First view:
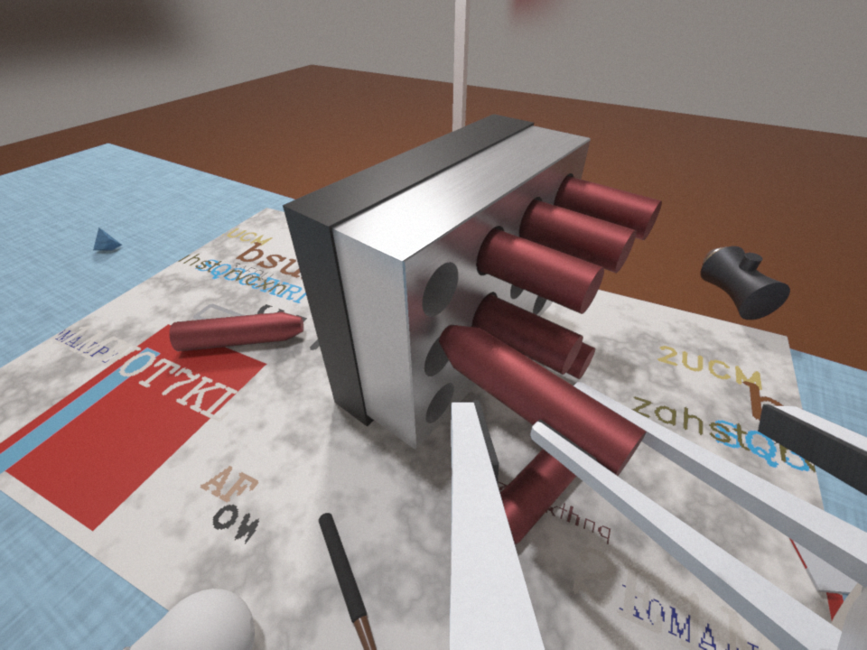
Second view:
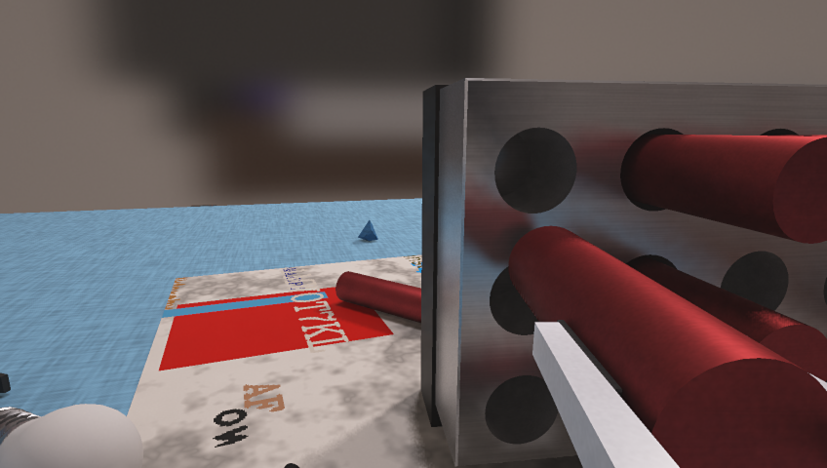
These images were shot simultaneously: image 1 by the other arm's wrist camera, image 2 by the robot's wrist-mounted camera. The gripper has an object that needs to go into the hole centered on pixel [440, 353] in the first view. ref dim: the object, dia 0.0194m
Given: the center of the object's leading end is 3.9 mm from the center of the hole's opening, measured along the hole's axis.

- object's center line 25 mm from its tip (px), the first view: (494,366)
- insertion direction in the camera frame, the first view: [-0.78, -0.41, 0.47]
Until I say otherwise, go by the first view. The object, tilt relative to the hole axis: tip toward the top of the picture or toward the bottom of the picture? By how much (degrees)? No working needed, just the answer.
5° up
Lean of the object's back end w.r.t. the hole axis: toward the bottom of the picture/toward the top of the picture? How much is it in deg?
5° down
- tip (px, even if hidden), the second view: (535,253)
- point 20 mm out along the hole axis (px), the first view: (478,374)
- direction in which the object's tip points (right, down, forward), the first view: [-0.70, -0.47, 0.54]
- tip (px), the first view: (447,335)
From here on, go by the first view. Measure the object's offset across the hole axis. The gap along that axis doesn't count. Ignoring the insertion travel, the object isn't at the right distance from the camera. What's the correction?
Move it farther from the camera.
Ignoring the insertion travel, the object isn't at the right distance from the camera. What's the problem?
It's too close to the camera.
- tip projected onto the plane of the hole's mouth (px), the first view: (440,331)
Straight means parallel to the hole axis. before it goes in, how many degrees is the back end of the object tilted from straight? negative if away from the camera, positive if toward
+5°
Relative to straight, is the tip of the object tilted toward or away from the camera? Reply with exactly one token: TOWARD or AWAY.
AWAY
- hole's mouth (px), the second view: (528,297)
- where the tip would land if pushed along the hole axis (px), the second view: (529,249)
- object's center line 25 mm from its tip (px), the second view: (566,281)
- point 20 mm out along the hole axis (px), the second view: (559,326)
